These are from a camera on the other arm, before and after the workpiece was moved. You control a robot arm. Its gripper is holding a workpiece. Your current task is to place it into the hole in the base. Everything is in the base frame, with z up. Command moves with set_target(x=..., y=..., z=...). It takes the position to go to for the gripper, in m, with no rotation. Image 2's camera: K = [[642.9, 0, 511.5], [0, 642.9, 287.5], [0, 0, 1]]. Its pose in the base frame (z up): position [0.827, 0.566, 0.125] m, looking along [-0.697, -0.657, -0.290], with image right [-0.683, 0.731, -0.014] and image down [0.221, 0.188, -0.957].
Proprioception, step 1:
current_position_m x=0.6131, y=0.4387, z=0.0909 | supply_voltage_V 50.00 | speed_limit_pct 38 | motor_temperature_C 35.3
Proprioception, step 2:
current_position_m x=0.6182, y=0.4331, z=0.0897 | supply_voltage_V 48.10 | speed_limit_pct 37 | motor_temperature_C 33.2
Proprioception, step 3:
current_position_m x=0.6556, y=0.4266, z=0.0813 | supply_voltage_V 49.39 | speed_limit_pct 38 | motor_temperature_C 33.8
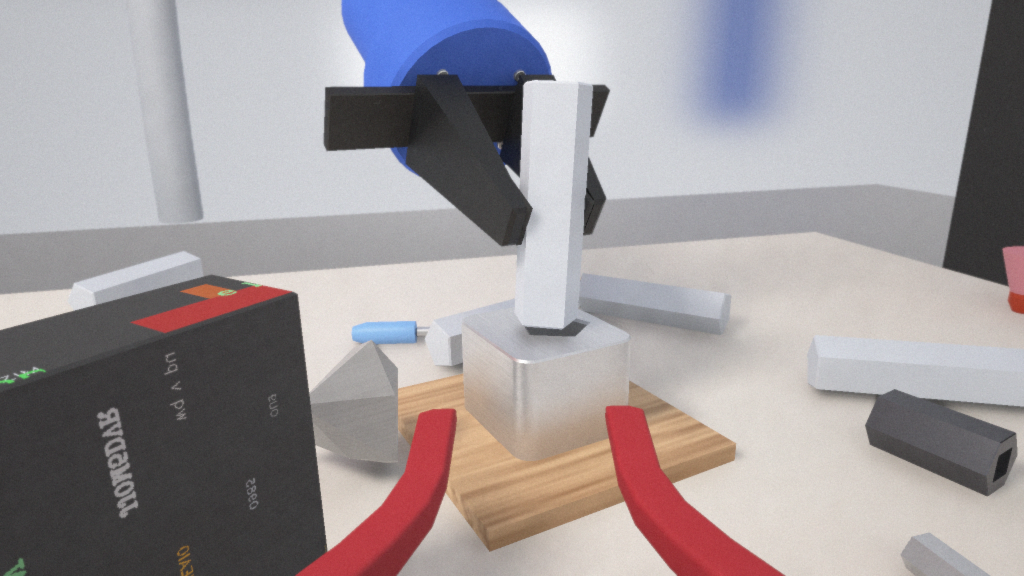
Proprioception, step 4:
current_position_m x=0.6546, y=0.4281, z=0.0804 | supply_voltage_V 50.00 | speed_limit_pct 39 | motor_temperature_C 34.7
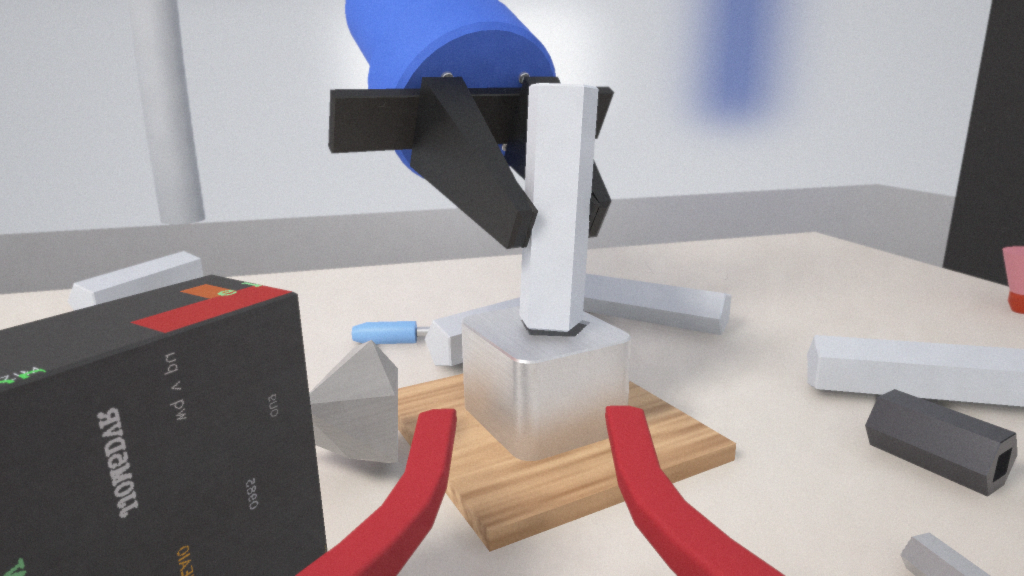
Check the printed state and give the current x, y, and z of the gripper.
x=0.6546, y=0.4281, z=0.0804
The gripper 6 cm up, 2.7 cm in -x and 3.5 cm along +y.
set_target(x=0.6276, y=0.4631, z=0.1404)
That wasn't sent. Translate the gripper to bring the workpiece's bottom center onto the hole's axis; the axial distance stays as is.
set_target(x=0.6526, y=0.4286, z=0.0804)
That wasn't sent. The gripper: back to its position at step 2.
set_target(x=0.6182, y=0.4331, z=0.0897)
